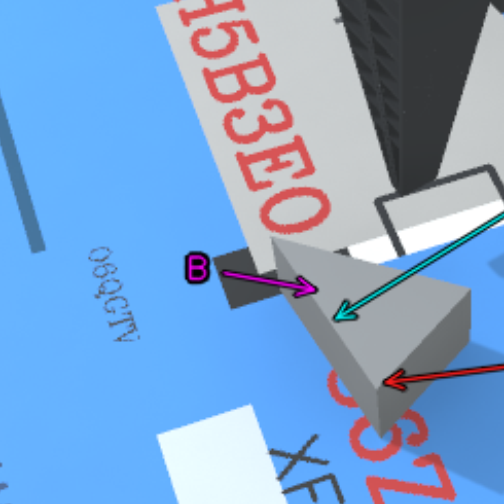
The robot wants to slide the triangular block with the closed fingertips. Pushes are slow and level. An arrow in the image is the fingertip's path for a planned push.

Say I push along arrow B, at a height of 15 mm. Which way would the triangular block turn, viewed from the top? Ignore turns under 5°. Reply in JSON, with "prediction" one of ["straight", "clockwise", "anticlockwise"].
{"prediction": "clockwise"}
